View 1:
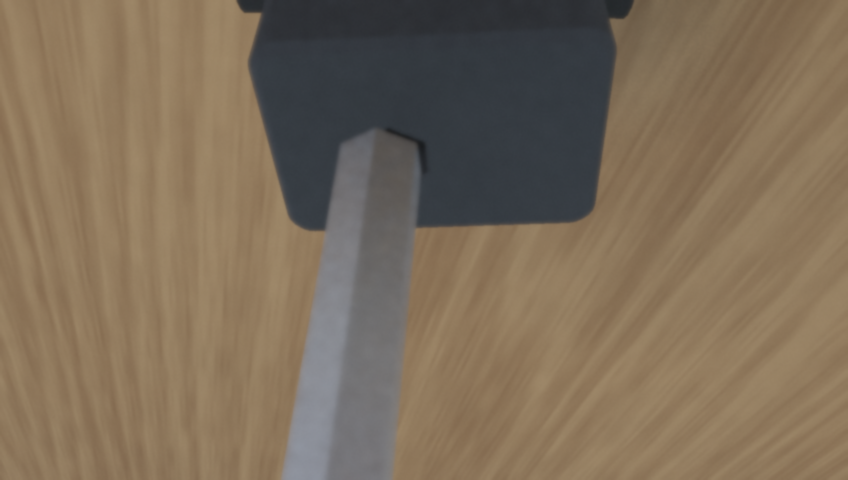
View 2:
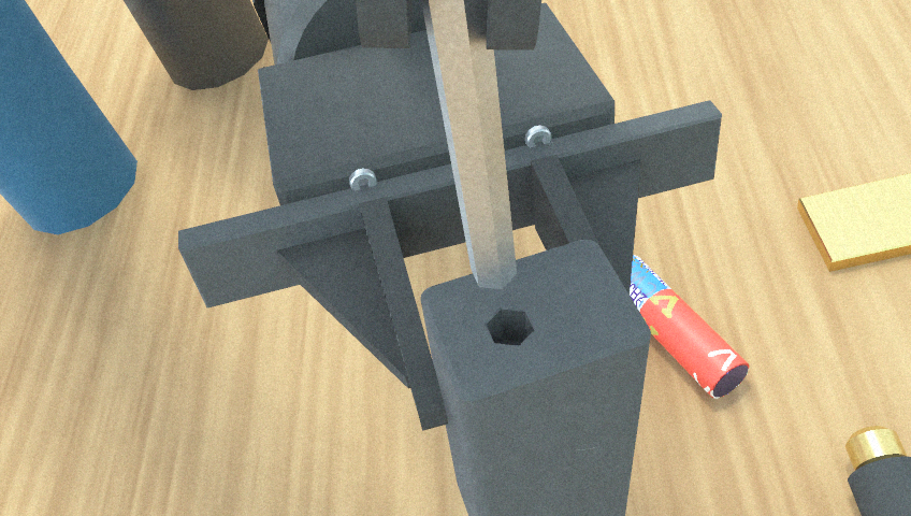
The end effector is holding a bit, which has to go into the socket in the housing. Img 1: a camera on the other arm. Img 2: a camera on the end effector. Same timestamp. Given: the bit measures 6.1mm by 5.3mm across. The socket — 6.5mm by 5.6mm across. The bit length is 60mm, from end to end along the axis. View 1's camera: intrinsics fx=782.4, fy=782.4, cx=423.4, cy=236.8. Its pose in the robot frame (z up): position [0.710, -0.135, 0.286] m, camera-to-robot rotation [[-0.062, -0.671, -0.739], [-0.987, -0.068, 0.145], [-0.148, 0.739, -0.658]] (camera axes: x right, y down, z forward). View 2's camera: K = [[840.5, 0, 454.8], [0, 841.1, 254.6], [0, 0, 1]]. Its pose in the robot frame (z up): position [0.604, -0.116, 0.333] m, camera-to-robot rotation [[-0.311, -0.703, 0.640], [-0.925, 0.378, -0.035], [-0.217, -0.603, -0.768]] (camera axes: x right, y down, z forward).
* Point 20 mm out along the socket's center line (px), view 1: (379, 371)
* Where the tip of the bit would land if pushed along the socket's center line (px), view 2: (496, 297)
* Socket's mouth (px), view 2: (509, 326)
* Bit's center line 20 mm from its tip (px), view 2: (480, 177)
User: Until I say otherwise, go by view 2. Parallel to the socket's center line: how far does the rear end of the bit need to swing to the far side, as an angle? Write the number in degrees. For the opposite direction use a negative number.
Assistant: 7.0
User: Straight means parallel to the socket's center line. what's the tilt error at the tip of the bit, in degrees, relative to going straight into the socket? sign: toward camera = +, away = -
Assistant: -7.0°
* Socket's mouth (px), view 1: (391, 160)
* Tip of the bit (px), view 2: (494, 272)
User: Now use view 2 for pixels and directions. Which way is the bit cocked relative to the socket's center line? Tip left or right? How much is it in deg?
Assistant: Right, 1.6 degrees
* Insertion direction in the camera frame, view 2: [0.09, 0.65, 0.75]
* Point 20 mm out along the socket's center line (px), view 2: (502, 223)
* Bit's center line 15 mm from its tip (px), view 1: (357, 340)
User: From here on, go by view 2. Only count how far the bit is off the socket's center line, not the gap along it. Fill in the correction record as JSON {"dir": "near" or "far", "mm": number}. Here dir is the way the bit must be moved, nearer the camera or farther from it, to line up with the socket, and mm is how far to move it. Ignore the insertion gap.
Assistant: {"dir": "near", "mm": 5}
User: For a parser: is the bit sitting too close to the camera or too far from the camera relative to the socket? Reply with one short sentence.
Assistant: It is too far from the camera.
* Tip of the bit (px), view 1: (382, 154)
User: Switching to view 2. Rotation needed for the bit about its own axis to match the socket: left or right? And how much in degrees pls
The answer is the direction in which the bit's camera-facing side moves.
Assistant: Left, 1.1 degrees
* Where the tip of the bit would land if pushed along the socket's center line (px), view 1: (385, 108)
